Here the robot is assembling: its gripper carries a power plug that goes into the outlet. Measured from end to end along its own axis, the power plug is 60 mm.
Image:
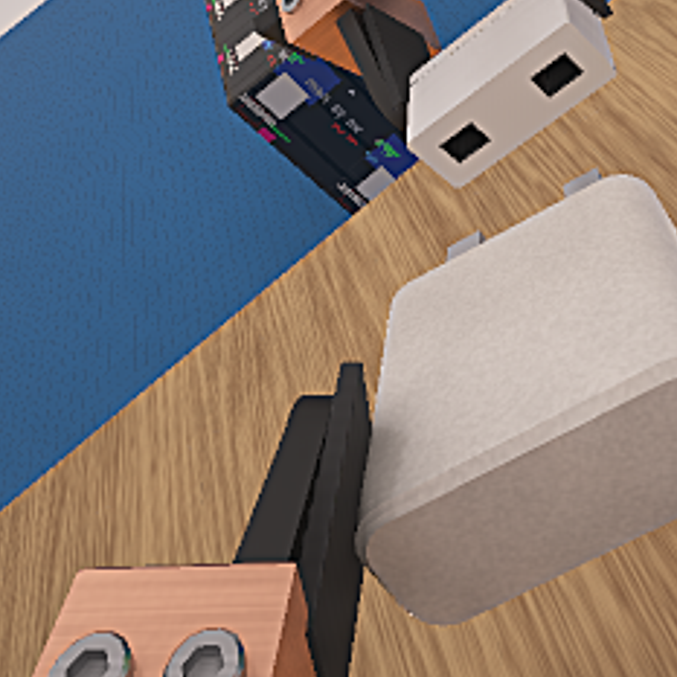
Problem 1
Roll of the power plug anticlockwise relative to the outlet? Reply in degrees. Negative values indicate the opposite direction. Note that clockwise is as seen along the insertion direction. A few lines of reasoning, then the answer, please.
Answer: Across its tip, its midline runs from (453, 255) to (601, 175)
Matched to the outlet, that would run from (463, 266) to (592, 163)
So it's rolled about 11° clockwise
Final answer: -11
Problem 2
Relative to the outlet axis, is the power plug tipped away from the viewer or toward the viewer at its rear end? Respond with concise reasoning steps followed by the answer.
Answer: Tip at (526, 215)
50 mm back along its center line: (553, 432)
If it were straight, that would be at (561, 505)
The difference has a component of 61.3 px toward the viewer
At about 5.19 px/mm, that's 61.3 / 5.19 = 11.8 mm
Its rear end leans asin(11.8 / 50) = 14° that way, so its tip points away from the viewer
Final answer: Toward
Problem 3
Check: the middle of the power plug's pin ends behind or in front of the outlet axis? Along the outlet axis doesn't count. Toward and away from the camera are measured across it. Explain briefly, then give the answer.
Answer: Tip at (526, 215), outlet at (510, 110)
Gap along the axis ≈ 21.3 mm
Pushed straight in, it lands at (517, 138)
Its miss has a component of 29.4 px away from the viewer
Scale that way ≈ 4.38 px/mm
Offset = 29.4 / 4.38 = 6.7 mm
Final answer: Behind
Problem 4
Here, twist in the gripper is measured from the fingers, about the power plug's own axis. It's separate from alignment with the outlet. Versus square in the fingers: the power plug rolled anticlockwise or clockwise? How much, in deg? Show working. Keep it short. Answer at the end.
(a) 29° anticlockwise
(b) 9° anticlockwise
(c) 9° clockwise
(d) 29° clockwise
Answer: Across its tip, its midline runs from (453, 255) to (601, 175)
Square in the fingers, that would run from (441, 219) to (611, 212)
So it's rolled about 29° anticlockwise
Final answer: a
